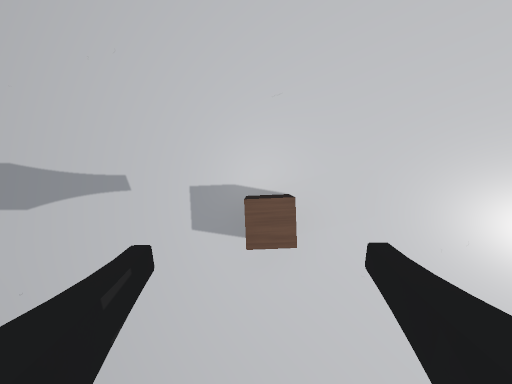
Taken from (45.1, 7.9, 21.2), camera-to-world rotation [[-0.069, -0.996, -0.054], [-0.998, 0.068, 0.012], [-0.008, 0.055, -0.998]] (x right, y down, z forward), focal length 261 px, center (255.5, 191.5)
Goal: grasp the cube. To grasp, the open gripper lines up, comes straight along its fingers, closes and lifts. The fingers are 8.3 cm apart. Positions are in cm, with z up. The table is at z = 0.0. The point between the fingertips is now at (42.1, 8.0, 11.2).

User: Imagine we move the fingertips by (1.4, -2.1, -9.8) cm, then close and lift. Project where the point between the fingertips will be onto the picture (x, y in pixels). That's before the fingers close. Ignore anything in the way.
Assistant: (284, 197)

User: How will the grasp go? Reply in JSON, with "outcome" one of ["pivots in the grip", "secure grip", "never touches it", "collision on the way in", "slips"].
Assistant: {"outcome": "secure grip"}

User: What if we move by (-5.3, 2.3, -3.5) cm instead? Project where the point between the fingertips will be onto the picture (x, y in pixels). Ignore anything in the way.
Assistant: (223, 336)

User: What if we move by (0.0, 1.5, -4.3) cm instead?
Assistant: (231, 234)

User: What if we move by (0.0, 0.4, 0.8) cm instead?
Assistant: (248, 262)

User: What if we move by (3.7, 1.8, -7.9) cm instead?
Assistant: (229, 170)
